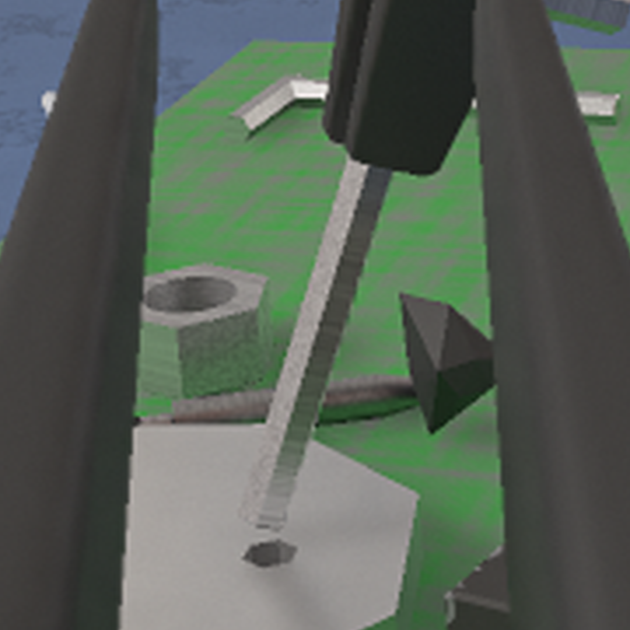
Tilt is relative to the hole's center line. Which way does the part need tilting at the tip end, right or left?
Right
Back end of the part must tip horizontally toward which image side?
Left
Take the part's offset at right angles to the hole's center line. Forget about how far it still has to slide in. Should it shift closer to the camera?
Yes
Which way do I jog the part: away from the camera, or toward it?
toward
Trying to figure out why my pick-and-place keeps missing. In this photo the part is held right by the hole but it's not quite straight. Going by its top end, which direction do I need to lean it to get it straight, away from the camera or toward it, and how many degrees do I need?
Toward the camera, 5°
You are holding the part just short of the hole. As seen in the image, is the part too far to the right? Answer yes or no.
No
